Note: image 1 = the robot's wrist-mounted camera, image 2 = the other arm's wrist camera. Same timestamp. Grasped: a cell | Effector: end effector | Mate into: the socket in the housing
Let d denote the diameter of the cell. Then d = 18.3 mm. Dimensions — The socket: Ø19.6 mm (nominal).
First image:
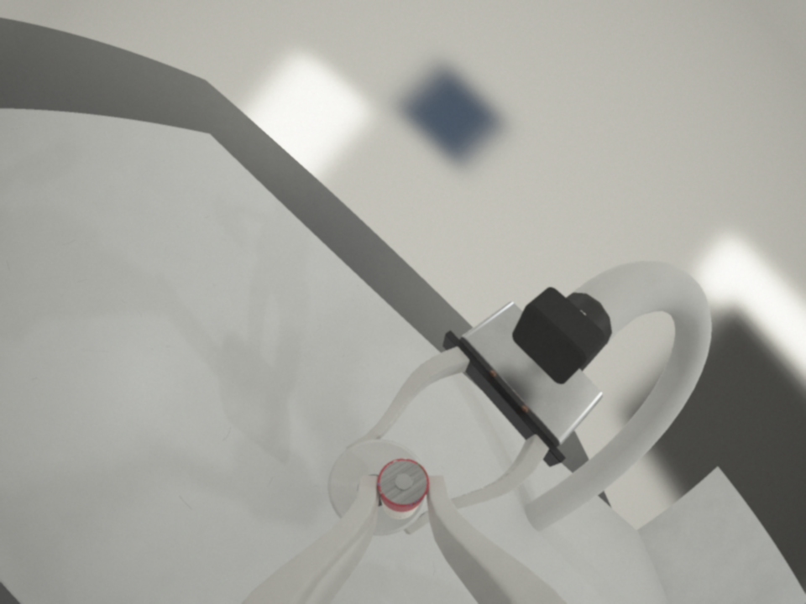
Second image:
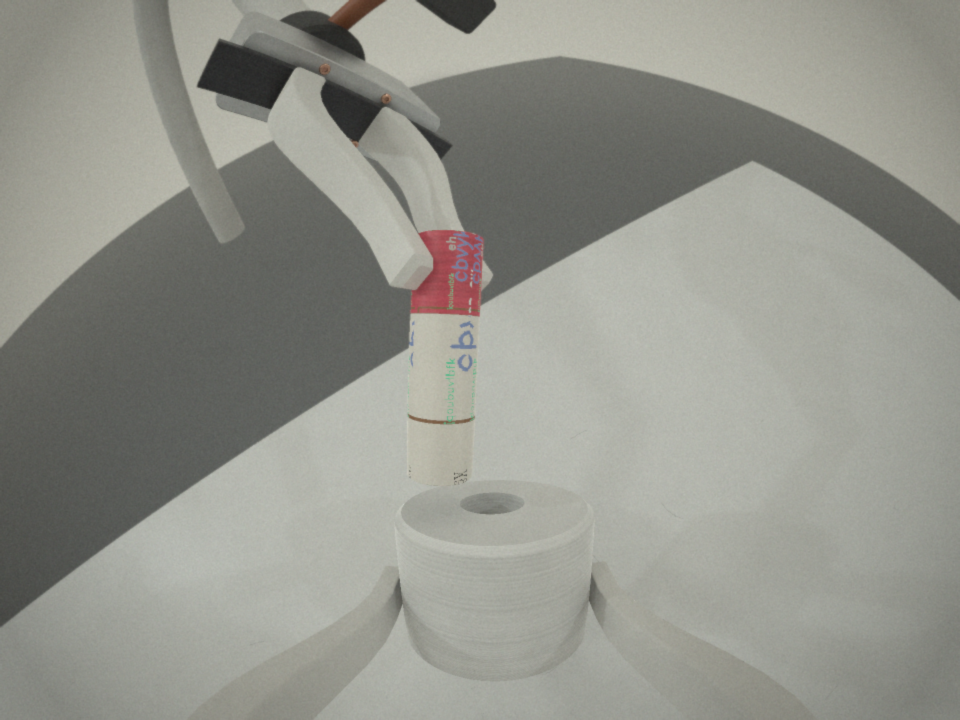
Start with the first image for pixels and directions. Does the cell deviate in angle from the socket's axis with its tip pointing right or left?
Left

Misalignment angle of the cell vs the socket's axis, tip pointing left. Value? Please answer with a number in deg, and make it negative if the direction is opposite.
+2

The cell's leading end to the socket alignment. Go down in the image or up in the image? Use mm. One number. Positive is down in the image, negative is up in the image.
-7

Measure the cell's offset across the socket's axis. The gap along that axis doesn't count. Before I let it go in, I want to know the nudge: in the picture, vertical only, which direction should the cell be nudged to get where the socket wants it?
Up

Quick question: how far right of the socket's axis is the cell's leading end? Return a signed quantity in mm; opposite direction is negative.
+15

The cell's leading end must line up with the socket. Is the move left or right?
Left

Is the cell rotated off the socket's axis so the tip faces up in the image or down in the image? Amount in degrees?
Down, 6°

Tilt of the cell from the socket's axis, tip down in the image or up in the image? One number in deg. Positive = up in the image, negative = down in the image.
-6
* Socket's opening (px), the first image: [374, 490]
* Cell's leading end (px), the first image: [399, 503]
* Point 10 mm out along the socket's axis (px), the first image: [372, 489]
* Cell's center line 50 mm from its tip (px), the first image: [402, 488]
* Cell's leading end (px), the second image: [439, 474]
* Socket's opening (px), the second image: [492, 502]
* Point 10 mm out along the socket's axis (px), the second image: [491, 471]
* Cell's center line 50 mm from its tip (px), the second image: [446, 292]
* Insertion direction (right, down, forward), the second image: [0.02, 1.00, -0.01]
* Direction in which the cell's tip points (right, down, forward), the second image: [-0.05, 1.00, 0.08]
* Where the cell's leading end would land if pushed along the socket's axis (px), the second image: [441, 511]
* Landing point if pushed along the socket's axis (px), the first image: [399, 503]
